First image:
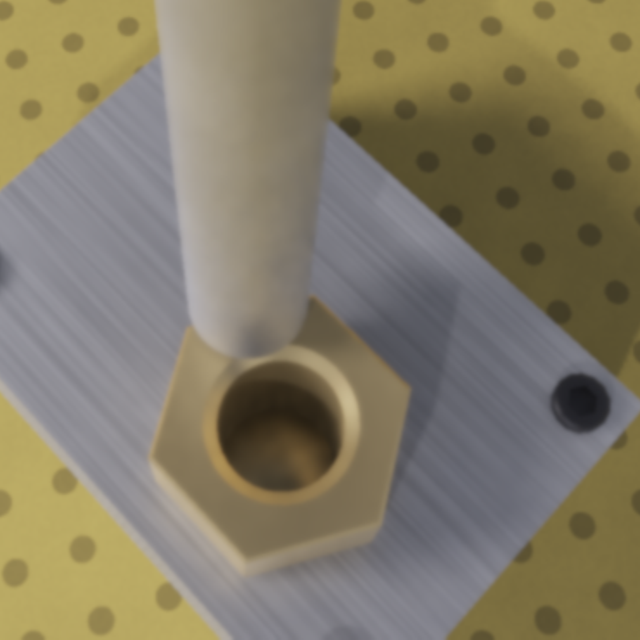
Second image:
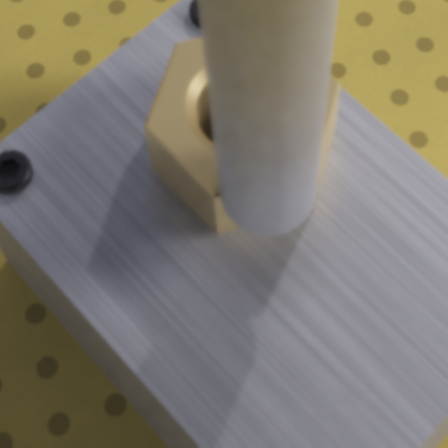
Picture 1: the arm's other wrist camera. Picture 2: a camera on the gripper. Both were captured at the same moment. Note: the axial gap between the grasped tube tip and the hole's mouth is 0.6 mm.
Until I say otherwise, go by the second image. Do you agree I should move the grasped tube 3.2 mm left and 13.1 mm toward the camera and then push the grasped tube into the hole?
No. That move goes the wrong way. Tilt the grasped tube's tail end 4° away from the camera, pivoting on its lower end. Shift the grasped tube 3.2 mm left and 13.1 mm away from the camera. Then guide it straight in.

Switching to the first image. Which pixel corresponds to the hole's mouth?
(281, 422)

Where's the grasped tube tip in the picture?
(248, 300)

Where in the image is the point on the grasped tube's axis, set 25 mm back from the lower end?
(248, 208)

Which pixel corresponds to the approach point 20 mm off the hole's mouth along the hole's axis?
(285, 378)

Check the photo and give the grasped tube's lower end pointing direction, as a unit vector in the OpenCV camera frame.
[0.00, 0.53, 0.85]

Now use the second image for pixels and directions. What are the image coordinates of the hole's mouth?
(243, 104)

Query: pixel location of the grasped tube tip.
(268, 188)

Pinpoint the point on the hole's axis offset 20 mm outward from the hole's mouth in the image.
(240, 31)

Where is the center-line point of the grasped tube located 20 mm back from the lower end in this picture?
(268, 131)

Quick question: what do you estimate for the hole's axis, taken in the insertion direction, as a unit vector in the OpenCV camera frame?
[0.00, 0.58, 0.81]

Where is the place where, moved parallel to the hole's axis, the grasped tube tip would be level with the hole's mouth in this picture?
(268, 189)

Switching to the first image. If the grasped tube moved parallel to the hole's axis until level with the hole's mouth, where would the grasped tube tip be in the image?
(248, 302)

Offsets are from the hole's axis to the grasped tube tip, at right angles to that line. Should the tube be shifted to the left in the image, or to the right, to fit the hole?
It should be shifted to the right.

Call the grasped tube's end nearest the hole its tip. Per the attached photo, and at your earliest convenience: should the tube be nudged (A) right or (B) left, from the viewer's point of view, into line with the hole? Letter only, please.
A

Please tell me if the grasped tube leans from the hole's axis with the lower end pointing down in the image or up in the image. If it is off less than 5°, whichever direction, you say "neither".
neither

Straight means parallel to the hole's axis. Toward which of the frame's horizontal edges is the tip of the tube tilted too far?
Toward the bottom edge
